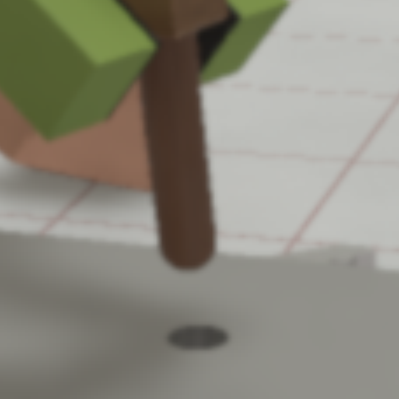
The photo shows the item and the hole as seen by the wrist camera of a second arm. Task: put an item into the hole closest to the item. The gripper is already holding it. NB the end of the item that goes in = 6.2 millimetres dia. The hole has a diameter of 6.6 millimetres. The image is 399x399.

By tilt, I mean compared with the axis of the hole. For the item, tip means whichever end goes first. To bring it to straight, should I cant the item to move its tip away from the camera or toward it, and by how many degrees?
Tip toward the camera, 5°
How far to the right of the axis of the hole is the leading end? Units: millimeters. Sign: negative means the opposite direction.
-0.6
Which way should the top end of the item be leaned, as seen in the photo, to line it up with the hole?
Right
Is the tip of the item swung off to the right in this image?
Yes.
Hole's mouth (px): (198, 337)
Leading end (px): (190, 268)
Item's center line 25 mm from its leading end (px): (164, 42)
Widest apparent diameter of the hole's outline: 63 px
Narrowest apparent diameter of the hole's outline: 25 px
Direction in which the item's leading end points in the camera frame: [0.13, 0.90, 0.42]
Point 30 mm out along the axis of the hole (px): (190, 63)
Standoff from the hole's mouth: 8.1 mm
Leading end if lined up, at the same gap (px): (196, 266)
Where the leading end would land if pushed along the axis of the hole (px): (192, 339)
